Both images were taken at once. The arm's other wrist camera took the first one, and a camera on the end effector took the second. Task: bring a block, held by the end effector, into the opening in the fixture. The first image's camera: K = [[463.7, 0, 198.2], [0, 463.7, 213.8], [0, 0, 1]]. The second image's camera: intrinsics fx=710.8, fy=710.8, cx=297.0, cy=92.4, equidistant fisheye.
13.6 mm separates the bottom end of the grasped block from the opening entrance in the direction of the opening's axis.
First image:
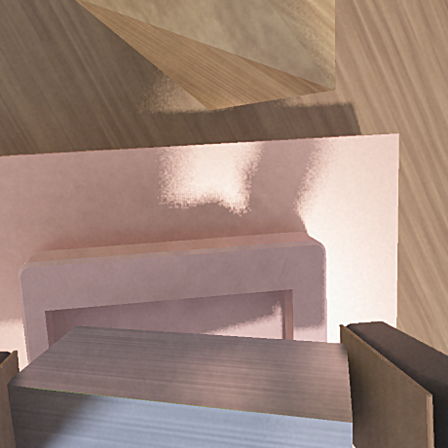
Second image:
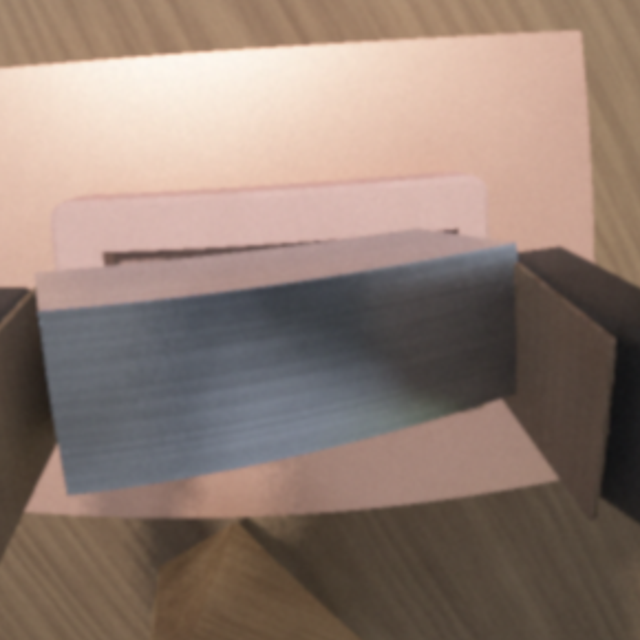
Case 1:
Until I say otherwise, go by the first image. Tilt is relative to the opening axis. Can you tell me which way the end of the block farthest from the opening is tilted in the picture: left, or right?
Left
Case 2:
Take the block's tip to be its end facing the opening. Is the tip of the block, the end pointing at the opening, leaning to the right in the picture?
Yes
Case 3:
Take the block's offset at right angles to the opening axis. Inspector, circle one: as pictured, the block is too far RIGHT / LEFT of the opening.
Right
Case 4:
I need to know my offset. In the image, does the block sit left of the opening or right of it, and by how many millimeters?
Right of it, 4.7 mm
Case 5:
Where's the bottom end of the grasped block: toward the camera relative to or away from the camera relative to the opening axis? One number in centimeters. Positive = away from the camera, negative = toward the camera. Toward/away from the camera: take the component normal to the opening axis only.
0.23
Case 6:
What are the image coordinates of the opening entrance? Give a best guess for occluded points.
(174, 342)
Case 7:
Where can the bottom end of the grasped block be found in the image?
(203, 379)
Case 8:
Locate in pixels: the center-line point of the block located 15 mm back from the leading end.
(180, 426)
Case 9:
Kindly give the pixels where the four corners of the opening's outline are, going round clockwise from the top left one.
(44, 310), (292, 289), (294, 372), (54, 397)
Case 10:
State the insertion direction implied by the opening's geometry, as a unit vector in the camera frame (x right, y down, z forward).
[-0.10, -0.15, 0.98]
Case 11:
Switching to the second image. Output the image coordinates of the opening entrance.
(284, 308)
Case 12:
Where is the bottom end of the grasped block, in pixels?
(246, 322)
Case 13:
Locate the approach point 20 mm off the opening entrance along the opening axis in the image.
(284, 348)
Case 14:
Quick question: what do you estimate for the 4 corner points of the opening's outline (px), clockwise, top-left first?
(102, 251), (459, 228), (463, 353), (116, 375)
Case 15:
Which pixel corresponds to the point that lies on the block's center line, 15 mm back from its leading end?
(287, 350)
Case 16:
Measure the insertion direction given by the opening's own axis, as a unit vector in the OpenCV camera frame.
[-0.02, 0.05, 1.00]
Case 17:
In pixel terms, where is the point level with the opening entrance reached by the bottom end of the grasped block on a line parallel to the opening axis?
(251, 298)
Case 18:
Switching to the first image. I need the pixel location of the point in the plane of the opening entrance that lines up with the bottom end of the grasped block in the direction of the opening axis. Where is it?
(196, 348)
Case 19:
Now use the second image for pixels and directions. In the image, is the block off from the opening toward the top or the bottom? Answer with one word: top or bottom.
top
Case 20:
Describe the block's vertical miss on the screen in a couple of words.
Too far up
